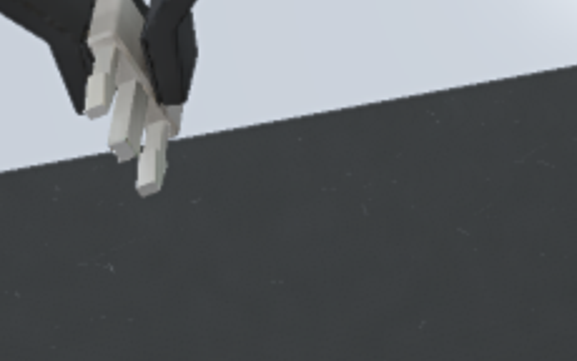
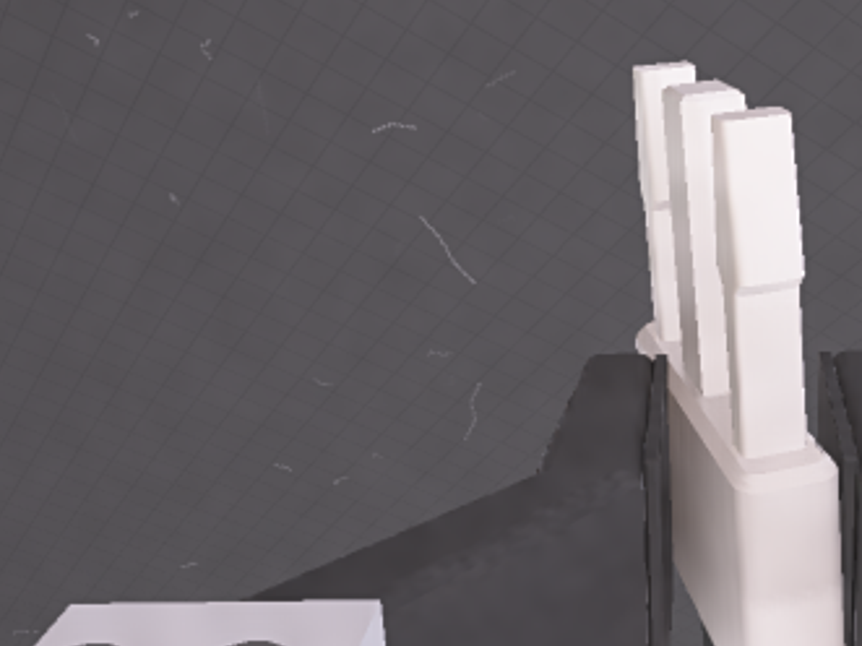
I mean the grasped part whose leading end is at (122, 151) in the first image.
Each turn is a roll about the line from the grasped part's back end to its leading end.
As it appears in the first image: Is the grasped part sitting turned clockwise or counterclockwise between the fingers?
counterclockwise
